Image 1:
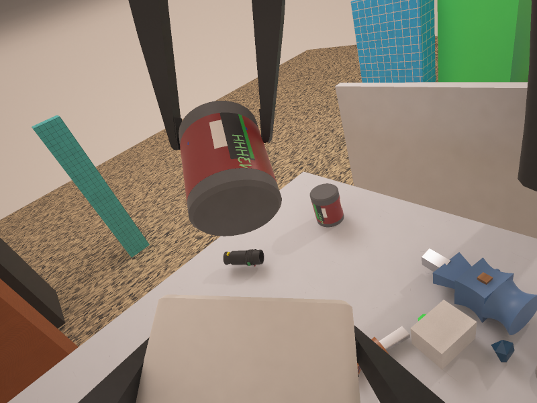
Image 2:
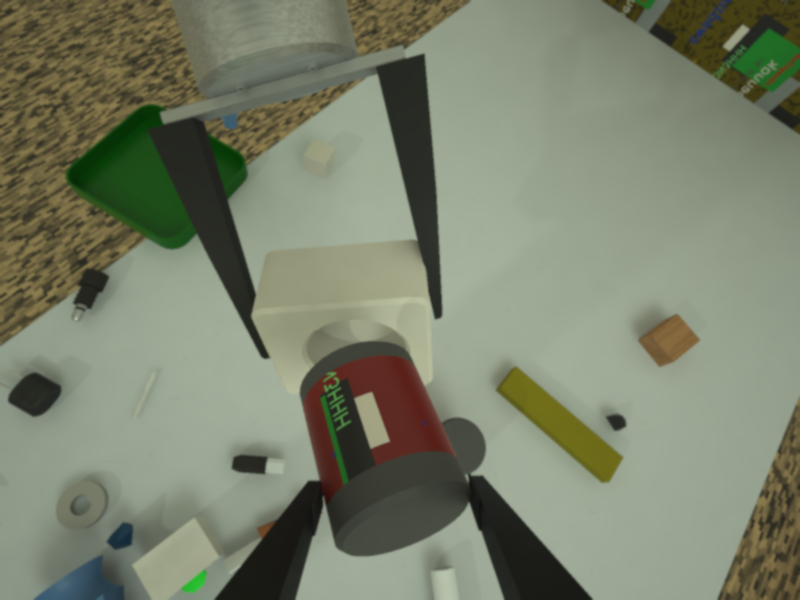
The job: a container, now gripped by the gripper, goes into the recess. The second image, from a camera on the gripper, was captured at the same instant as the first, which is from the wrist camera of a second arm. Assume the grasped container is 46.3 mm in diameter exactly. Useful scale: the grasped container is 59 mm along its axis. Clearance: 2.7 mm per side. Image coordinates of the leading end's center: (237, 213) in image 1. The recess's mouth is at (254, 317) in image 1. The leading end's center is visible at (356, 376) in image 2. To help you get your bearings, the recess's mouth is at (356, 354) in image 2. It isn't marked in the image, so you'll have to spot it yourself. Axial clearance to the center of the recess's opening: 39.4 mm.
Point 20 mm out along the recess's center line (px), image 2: (355, 388)
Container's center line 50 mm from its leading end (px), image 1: (221, 142)
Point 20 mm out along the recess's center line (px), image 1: (257, 279)
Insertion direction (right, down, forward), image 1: [-0.06, 0.83, -0.55]
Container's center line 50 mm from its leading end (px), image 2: (397, 496)
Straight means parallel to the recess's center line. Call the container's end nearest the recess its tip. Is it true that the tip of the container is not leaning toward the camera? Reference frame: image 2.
Yes
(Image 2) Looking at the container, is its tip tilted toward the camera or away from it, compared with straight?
away
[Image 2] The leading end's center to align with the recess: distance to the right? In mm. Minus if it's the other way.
0
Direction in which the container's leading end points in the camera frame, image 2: [-0.32, -0.68, 0.66]
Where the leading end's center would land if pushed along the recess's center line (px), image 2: (358, 303)
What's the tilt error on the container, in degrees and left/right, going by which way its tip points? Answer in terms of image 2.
17° left
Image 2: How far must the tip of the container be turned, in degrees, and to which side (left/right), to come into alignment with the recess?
17 degrees, right
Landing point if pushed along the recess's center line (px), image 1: (226, 294)
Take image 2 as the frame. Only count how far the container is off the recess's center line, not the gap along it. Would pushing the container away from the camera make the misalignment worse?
No
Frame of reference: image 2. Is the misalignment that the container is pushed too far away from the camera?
No
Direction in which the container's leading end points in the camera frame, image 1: [0.23, 0.79, -0.56]
